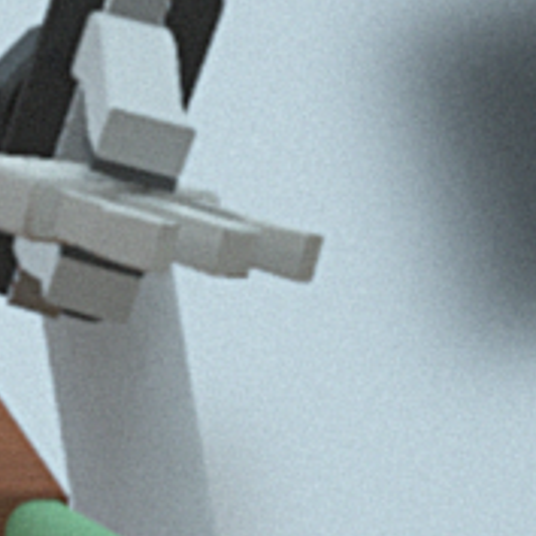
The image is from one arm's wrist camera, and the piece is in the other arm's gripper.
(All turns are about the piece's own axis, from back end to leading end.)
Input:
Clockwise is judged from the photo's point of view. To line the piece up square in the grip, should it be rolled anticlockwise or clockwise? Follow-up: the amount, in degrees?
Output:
clockwise, 5°
